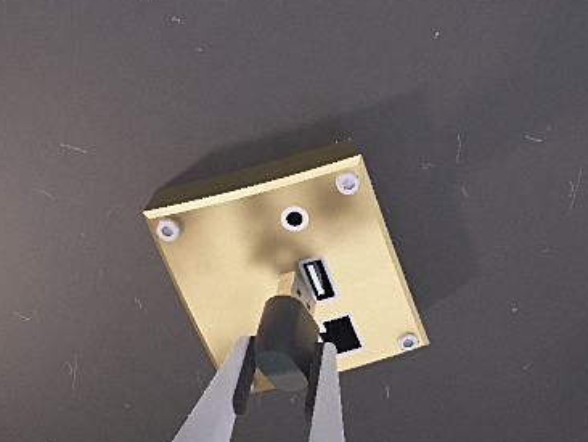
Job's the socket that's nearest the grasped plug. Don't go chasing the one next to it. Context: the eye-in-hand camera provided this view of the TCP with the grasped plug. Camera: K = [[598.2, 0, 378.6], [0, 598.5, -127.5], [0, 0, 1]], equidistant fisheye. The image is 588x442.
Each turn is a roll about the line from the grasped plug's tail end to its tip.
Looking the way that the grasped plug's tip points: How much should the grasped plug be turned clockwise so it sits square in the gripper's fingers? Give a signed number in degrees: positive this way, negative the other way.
25

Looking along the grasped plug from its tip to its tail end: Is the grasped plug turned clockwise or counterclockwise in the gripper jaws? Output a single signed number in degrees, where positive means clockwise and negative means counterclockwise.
25
